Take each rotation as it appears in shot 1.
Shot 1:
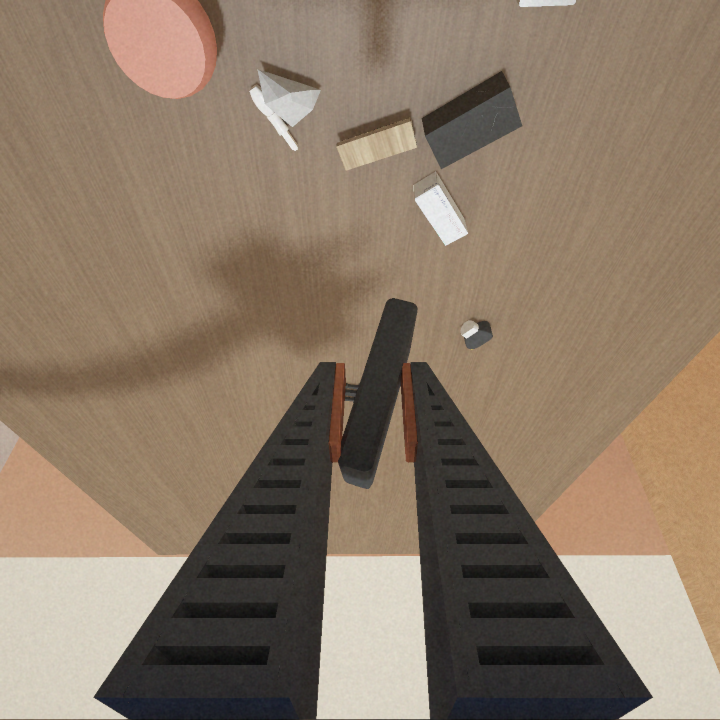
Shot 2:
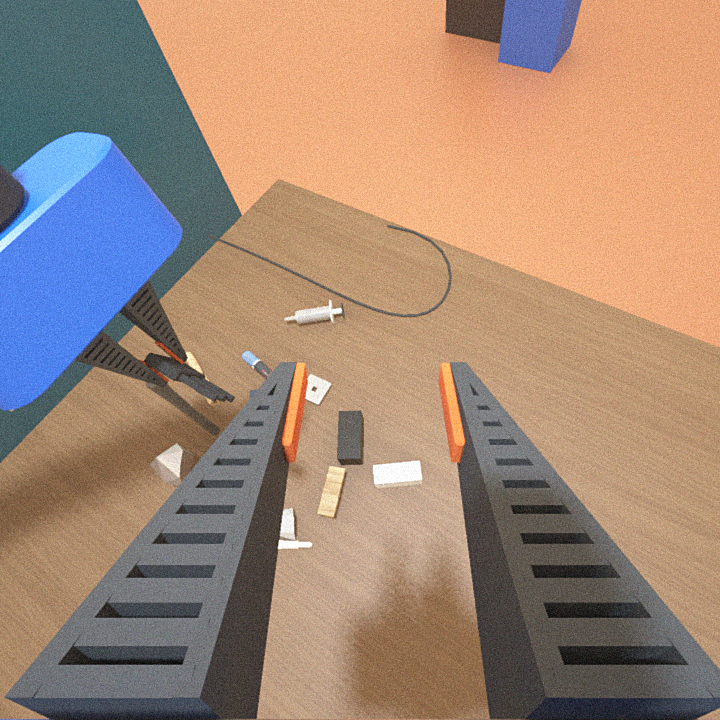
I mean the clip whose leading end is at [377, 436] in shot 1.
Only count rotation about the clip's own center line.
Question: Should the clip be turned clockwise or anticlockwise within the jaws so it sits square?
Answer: Anticlockwise
